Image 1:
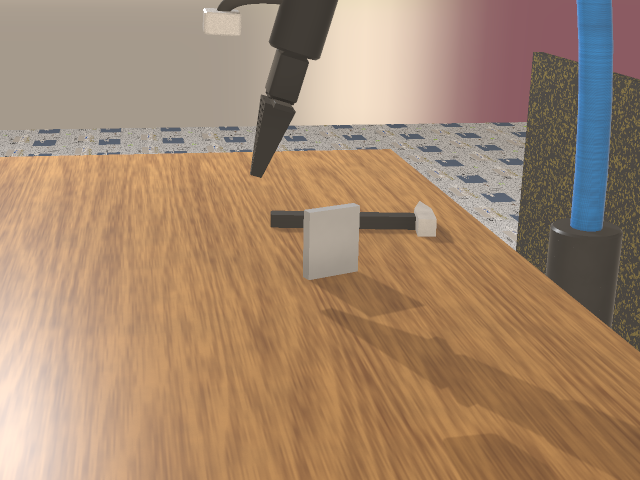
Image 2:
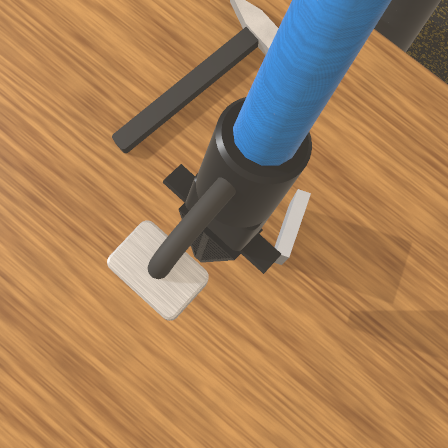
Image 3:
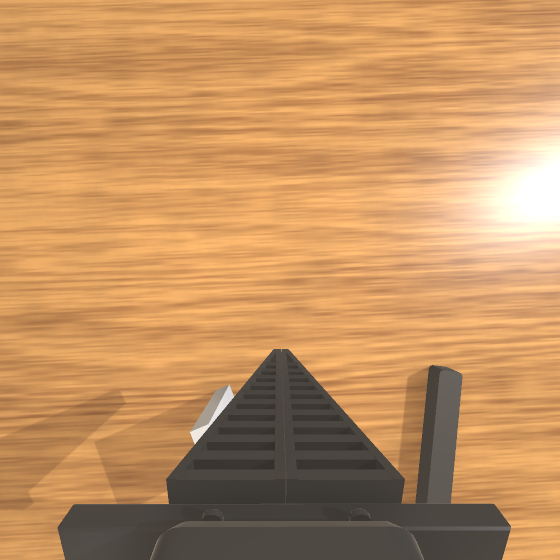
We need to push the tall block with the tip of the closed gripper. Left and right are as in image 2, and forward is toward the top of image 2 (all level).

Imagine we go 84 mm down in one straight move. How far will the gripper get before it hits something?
All the way
